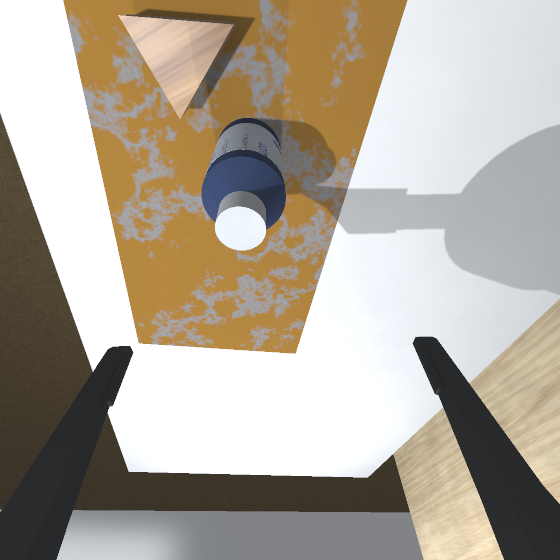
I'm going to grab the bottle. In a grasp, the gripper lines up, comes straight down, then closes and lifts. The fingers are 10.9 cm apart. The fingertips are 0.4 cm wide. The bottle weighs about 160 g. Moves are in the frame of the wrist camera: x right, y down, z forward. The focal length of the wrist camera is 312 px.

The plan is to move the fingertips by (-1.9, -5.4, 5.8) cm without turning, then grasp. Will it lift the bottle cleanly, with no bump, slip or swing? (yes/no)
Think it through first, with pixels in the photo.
Open fingertips: (147, 230) and (337, 226)
Their height above the table: 11.5 cm
Way in: clear.
The fingers overlap it by 0.7 cm from their tips.
Width at the pads: 2.7 cm
Once gripped, the pads press on it about 10° from head-on.
Weight: about 160 g
Center of mass: (246, 177), 0.4 cm horizontally from the middle of where it's gripped
The pads can hold that.
Answer: yes

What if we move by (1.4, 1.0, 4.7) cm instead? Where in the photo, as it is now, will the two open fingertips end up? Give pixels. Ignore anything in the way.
(199, 348) and (401, 342)

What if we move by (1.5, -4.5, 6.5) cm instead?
(209, 249) and (391, 244)

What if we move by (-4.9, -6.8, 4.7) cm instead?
(82, 202) and (285, 198)

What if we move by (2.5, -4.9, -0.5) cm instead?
(193, 218) and (483, 211)
